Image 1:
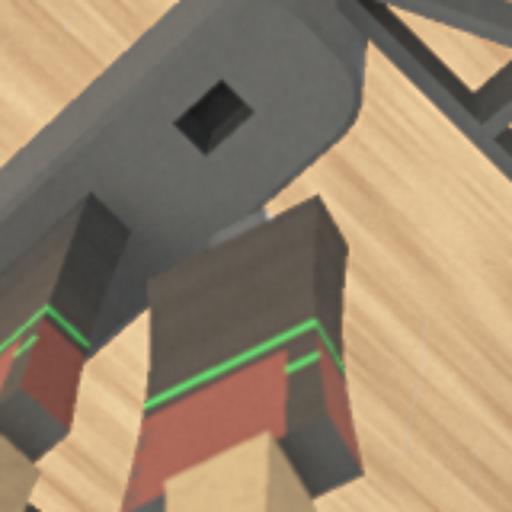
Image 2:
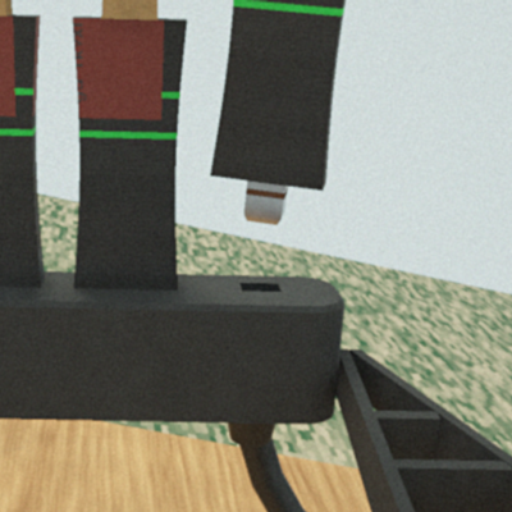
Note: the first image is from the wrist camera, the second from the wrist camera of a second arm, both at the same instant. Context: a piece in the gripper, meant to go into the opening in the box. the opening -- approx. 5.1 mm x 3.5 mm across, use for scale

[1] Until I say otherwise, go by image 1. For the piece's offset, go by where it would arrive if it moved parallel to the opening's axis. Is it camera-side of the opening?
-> No.
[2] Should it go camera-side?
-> Yes.
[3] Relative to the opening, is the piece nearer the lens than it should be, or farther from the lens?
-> Farther
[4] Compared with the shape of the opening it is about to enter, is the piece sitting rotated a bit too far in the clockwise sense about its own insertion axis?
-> Yes
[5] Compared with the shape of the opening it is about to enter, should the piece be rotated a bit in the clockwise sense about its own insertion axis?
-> No
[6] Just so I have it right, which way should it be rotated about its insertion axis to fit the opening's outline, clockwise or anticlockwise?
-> Anticlockwise
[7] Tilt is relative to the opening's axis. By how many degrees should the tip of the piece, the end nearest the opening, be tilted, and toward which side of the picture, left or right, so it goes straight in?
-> 3.4° to the right
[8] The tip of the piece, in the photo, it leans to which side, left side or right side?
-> left
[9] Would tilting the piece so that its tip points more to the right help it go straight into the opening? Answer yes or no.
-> yes
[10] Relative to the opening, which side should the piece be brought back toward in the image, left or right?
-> Left
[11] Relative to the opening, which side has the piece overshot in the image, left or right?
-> Right
